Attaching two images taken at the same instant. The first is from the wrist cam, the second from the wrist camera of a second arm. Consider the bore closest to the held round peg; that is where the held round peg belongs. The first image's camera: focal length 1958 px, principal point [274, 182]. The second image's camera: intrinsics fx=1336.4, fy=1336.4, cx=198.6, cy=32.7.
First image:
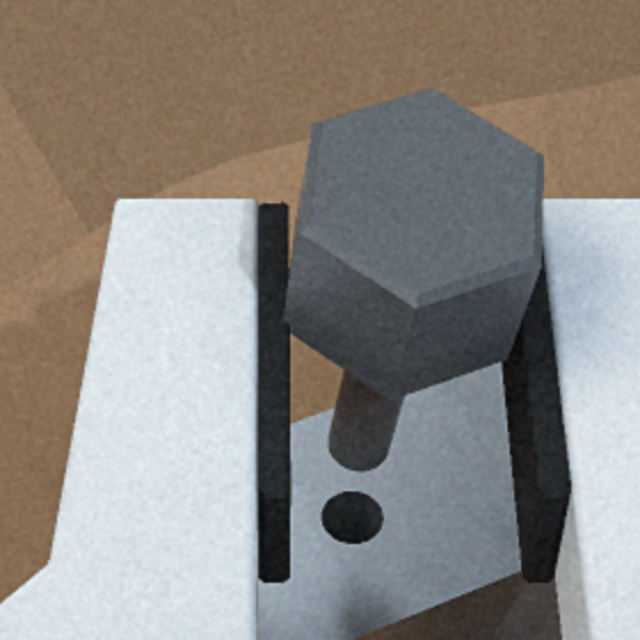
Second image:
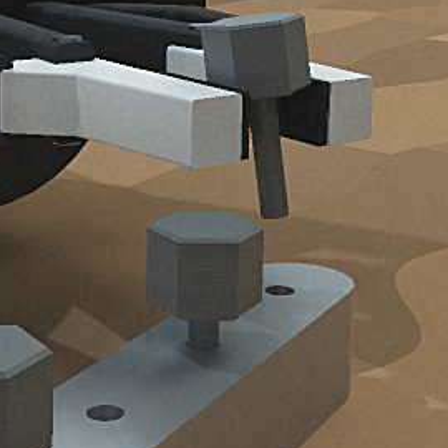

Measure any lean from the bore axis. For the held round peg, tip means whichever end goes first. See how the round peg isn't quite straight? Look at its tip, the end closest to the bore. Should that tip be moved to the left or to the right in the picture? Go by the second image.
Left

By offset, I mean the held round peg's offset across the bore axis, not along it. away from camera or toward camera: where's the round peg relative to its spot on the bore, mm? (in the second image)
away from camera, 1 mm

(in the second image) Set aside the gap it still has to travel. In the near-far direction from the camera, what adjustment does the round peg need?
Move it nearer the camera.

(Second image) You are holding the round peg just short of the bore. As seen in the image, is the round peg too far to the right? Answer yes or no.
No
